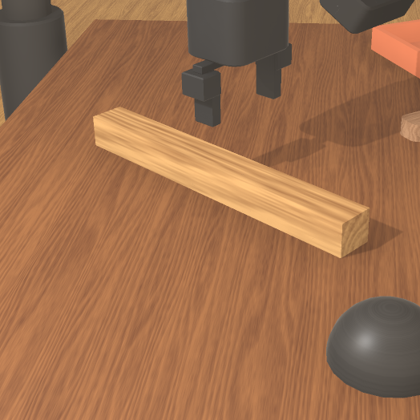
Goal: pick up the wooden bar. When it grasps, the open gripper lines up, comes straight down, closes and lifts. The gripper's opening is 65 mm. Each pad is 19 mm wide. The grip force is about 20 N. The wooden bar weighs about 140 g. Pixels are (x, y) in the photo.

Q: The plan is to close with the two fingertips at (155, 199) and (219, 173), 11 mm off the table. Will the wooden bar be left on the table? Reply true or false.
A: true
